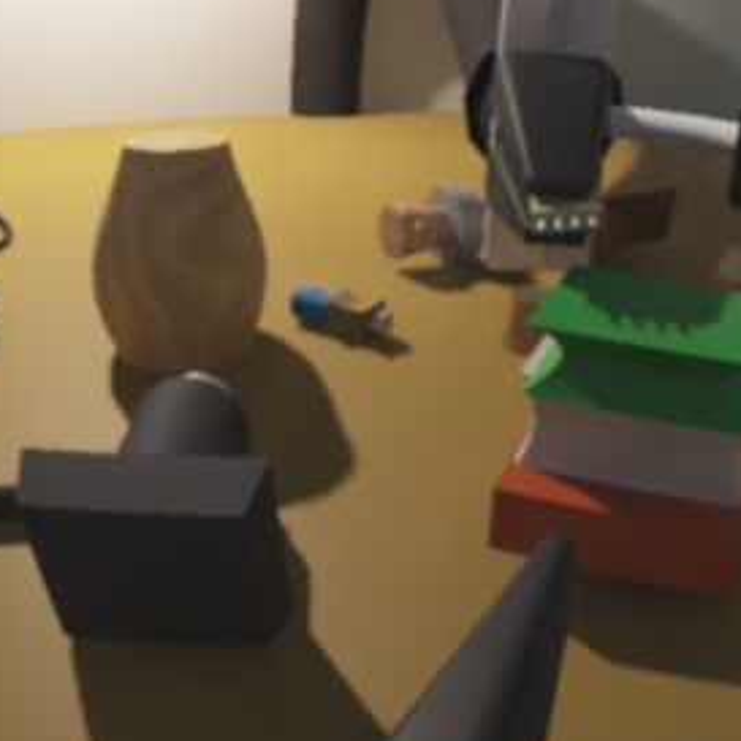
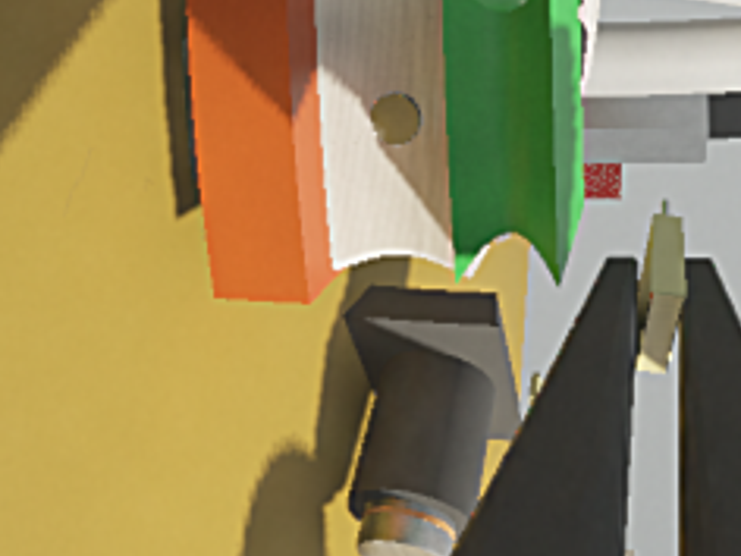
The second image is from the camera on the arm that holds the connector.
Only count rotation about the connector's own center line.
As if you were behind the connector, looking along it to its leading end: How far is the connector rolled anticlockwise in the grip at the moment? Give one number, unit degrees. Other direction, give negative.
-8.4
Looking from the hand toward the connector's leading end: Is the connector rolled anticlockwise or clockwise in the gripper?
clockwise
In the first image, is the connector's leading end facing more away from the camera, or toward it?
toward
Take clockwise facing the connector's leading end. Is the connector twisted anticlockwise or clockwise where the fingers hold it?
anticlockwise
